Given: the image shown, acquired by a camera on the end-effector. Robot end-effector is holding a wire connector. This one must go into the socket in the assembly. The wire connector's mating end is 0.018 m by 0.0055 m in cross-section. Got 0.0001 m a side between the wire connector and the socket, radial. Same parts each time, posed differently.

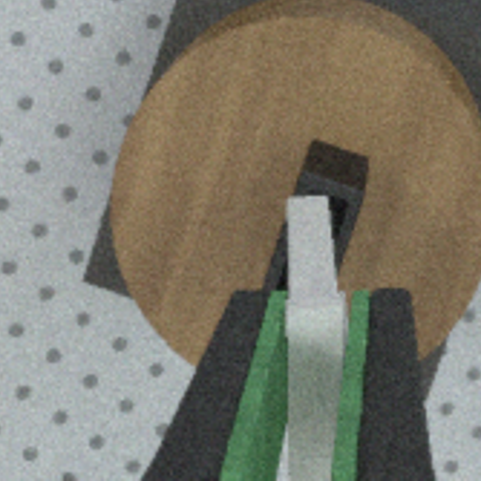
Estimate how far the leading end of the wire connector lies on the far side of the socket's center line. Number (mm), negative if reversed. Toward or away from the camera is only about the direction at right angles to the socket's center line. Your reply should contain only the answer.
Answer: 0
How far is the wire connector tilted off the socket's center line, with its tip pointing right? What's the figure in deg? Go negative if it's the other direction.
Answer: -8

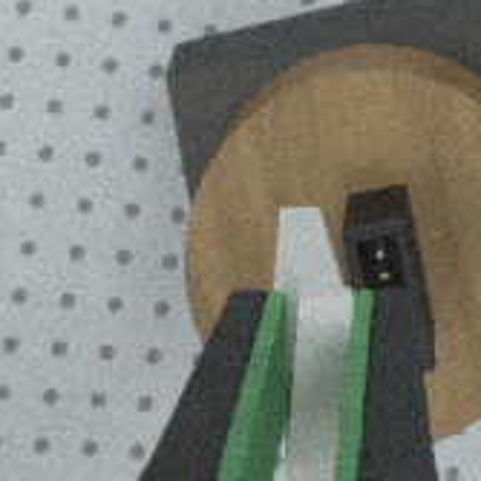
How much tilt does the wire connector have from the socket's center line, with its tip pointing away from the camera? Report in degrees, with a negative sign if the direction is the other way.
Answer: +4
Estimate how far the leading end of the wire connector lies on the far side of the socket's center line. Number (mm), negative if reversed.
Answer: -4
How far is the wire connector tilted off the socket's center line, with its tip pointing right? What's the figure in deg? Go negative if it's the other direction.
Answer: -12

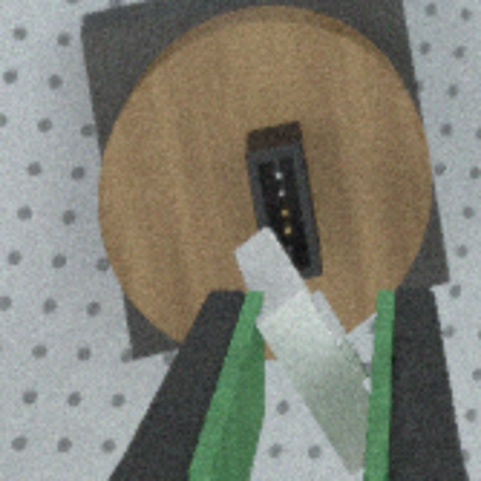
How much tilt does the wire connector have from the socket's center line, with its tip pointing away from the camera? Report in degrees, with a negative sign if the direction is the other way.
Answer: +6
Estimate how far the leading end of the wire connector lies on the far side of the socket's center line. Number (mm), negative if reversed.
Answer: 0
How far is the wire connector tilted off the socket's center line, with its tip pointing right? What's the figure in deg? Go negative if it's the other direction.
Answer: -9
